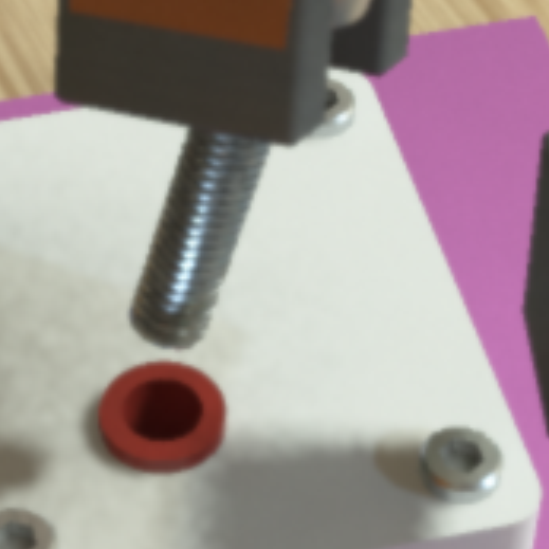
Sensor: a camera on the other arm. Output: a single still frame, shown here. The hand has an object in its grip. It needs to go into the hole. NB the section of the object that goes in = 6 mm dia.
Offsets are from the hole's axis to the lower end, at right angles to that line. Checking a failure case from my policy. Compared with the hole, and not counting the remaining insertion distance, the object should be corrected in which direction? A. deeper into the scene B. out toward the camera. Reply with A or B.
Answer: A
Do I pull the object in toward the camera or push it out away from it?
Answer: Push it out away from the camera, 2.2 mm.
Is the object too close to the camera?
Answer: Yes.
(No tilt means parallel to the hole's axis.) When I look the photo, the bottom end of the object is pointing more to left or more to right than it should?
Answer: left
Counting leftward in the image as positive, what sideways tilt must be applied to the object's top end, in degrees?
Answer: 15°
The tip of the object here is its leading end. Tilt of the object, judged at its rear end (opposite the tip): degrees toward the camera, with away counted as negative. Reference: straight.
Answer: -8°
